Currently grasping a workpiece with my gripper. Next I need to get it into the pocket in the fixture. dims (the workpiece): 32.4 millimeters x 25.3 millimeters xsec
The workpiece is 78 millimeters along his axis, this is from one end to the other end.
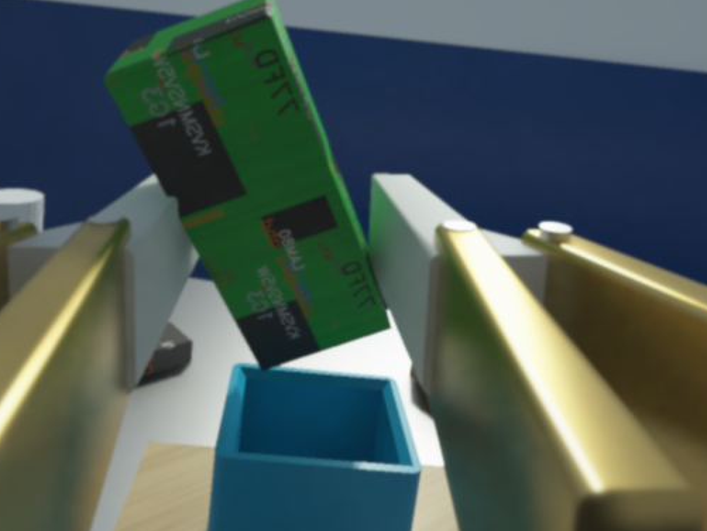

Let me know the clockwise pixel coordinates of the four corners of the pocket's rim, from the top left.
[246, 371], [383, 383], [402, 459], [234, 445]

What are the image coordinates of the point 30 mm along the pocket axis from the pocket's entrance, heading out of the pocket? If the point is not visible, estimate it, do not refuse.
[331, 292]

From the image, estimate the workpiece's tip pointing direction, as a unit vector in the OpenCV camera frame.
[0.33, 0.84, 0.42]

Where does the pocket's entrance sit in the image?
[317, 410]

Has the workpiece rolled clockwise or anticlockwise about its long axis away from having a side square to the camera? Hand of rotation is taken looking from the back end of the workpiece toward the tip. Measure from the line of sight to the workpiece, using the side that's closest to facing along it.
Clockwise

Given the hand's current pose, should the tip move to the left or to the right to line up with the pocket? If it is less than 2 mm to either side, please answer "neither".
neither

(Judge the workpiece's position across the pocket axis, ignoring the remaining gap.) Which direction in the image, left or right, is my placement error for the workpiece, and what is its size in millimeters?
Left, 1.4 mm

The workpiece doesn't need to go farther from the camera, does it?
No, it doesn't.

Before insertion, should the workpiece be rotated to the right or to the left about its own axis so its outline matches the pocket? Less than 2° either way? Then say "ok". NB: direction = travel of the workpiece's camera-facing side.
ok

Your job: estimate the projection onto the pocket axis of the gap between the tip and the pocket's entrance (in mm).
18.3

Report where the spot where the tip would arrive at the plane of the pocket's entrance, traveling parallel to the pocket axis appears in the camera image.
[314, 381]

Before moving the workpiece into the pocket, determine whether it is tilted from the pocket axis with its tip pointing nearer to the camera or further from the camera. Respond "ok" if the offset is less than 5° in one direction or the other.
Further

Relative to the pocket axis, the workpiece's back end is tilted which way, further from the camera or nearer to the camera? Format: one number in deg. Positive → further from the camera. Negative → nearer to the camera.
-20

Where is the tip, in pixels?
[322, 315]
